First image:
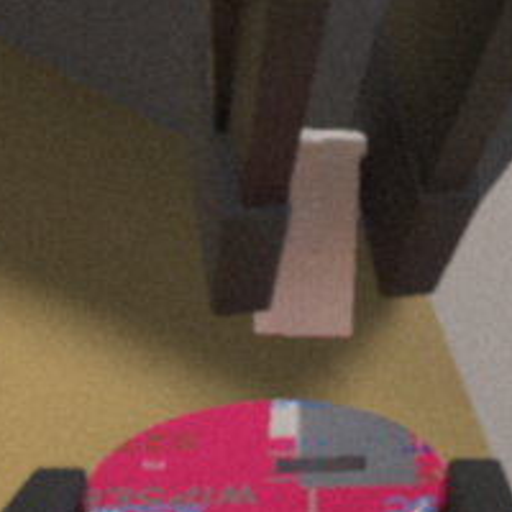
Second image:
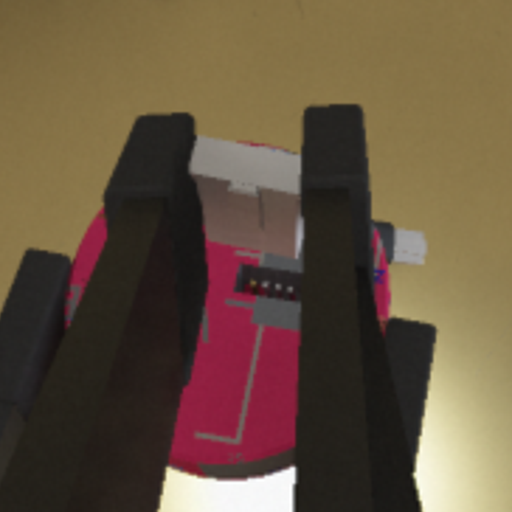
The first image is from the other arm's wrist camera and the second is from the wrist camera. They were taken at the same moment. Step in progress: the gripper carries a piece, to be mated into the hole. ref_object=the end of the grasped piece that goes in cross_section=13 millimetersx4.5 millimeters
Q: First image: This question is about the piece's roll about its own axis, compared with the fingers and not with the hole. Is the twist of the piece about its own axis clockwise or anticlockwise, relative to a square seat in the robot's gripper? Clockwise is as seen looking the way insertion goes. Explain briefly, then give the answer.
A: Across its tip, its midline runs from (256, 328) to (351, 331)
Square in the fingers, that would run from (256, 332) to (349, 327)
So it's rolled about 14° clockwise
=> clockwise
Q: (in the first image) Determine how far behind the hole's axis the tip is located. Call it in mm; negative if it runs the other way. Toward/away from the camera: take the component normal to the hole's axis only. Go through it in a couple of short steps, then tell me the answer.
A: The first image: tip at (303, 330), hole at (320, 464)
The second image: tip at (256, 235), hole at (277, 283)
Let g be the gap along the axis, d the offset away from the first image's camera, and s the offset to the right in the first image
s ≈ -1.6 mm
In the first image it looks 18.4 mm out along the axis: 0.88 g + 0.47 d = 18.4
In the second image it looks 7.3 mm out along the axis: 0.3 g + 0.87 d - 0.38 s = 7.3
Solving: g = 20.6 mm, d = 0.6 mm
=> +0.6
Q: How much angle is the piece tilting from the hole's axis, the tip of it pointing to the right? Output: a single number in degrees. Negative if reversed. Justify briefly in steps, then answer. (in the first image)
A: Tip at (303, 330)
20 mm back along its center line: (307, 186)
If it were straight, that would be at (298, 186)
The difference has a component of 9.2 px to the right
At about 7.69 px/mm, that's 9.2 / 7.69 = 1.2 mm
Its rear end leans asin(1.2 / 20) = 3° that way, so its tip points to the left
=> -3
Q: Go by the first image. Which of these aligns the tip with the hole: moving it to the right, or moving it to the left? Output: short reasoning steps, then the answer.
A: Tip at (303, 330), hole at (320, 464)
Gap along the axis ≈ 20.6 mm
Pushed straight in, it lands at (308, 463)
Its miss has a component of 11.4 px to the left
Scale that way ≈ 6.94 px/mm
Offset = 11.4 / 6.94 = 1.6 mm
=> right
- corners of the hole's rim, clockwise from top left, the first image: (274, 458), (365, 455), (366, 470), (273, 473)
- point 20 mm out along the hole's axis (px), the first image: (315, 335)
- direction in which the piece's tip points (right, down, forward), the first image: [-0.04, 0.92, 0.39]
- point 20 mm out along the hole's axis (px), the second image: (267, 241)
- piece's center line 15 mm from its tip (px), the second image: (252, 198)
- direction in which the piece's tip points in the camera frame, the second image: [-0.02, 0.50, 0.87]
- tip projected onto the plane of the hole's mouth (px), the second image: (267, 279)
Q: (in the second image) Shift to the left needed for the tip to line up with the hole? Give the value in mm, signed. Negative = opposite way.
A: -1.3
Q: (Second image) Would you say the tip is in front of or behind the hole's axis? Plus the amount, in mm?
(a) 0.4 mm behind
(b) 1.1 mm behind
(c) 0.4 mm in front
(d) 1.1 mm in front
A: b
